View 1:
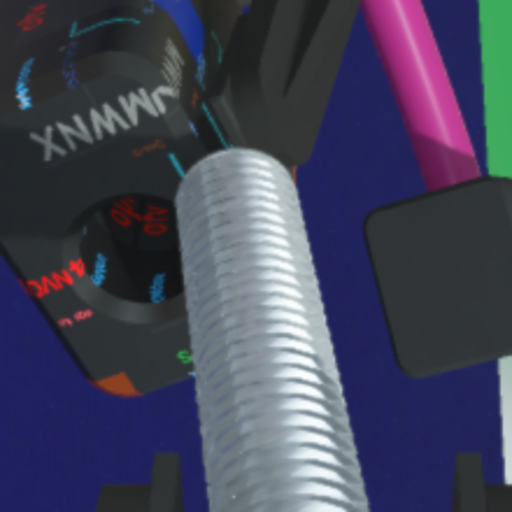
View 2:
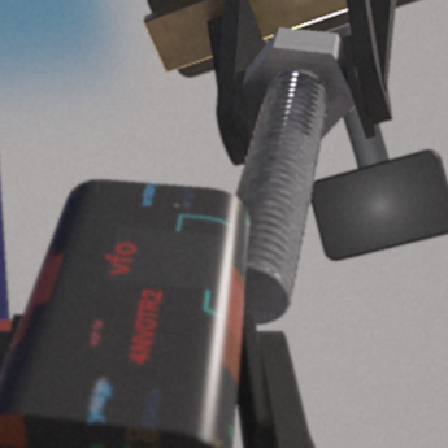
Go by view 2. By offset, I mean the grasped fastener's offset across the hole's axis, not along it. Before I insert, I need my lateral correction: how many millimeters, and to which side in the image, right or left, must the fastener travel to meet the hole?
16 mm, left
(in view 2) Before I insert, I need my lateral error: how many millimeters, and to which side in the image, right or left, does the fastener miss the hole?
16 mm, right
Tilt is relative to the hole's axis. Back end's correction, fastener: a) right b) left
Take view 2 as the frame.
b
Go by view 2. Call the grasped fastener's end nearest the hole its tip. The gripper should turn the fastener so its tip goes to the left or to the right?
So the tip goes to the right.
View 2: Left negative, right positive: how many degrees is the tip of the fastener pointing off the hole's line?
-6°
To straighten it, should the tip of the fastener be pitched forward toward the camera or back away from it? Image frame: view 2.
The tip should be pitched forward toward the camera.
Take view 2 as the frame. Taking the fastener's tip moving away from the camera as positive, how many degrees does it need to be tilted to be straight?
-4°
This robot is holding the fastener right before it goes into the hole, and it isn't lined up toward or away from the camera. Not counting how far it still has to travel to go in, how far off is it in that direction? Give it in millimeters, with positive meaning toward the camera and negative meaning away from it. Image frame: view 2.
-3 mm
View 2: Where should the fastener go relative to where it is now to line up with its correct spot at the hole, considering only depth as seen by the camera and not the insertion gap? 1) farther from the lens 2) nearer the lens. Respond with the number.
2
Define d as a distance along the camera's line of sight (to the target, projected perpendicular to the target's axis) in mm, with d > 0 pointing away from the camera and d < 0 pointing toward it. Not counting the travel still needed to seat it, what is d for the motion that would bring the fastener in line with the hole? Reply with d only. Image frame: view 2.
-3
